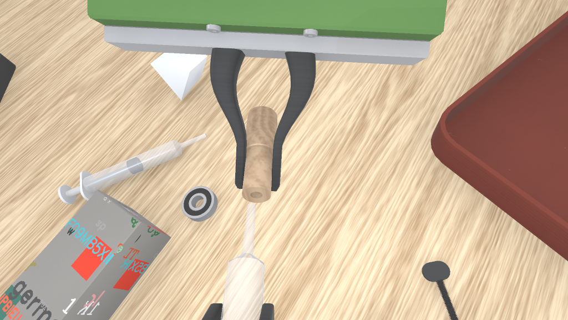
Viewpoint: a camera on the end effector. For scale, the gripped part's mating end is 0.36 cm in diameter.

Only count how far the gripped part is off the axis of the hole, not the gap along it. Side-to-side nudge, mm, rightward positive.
1 mm
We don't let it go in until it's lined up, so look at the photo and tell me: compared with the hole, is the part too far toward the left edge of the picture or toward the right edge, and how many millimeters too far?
Toward the left edge, 1 mm
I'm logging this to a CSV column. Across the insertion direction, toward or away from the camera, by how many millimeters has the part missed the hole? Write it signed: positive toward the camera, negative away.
1
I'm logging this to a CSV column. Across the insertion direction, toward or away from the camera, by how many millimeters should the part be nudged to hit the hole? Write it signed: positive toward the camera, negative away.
-1
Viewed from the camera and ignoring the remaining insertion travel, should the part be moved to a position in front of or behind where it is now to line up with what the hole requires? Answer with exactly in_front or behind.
behind
